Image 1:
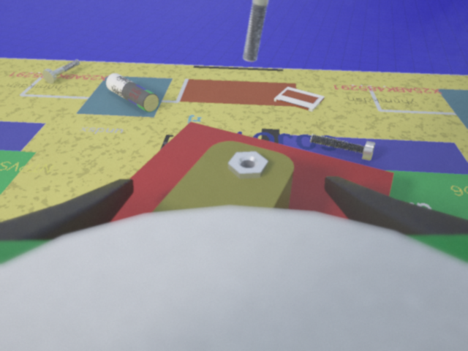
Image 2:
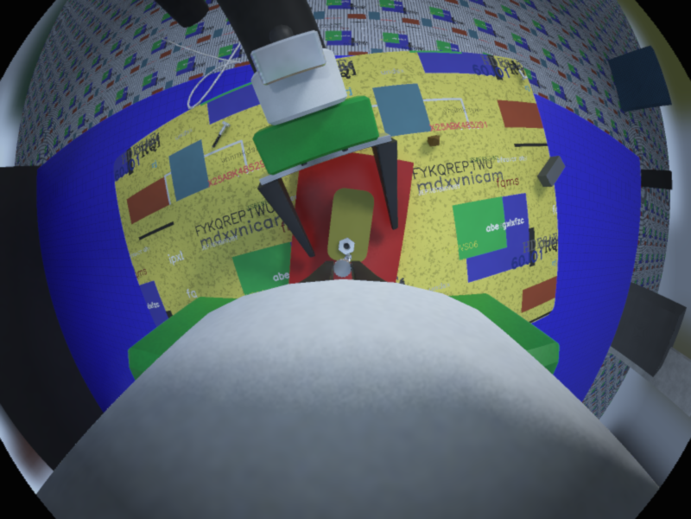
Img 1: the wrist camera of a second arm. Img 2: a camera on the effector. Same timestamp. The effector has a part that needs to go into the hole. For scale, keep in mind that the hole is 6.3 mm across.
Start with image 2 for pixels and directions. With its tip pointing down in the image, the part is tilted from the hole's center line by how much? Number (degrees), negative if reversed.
-0.4
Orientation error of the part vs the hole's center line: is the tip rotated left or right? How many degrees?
8.5 deg right
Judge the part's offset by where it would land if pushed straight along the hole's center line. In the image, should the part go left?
Yes
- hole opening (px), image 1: [248, 162]
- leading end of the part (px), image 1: [249, 58]
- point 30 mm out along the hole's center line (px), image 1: [250, 97]
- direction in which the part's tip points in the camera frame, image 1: [-0.15, 0.74, 0.65]
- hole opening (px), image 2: [346, 246]
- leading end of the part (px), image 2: [348, 256]
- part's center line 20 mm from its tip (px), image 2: [345, 263]
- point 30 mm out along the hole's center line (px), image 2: [347, 252]
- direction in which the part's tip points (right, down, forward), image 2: [0.13, -0.24, 0.96]
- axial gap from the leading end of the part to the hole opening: 44 mm
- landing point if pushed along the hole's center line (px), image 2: [347, 246]
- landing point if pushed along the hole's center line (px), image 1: [246, 161]
